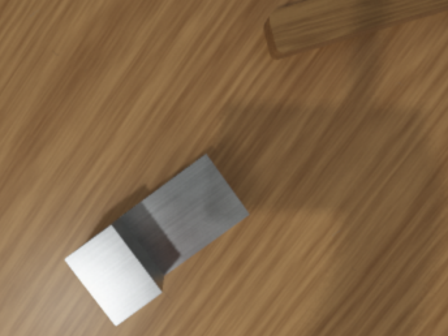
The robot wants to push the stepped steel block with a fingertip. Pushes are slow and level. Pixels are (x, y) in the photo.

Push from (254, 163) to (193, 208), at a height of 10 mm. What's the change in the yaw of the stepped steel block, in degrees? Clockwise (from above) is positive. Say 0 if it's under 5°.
0

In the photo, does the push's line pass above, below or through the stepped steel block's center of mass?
Through it

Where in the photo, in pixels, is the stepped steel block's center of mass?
(145, 245)

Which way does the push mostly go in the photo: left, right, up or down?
left
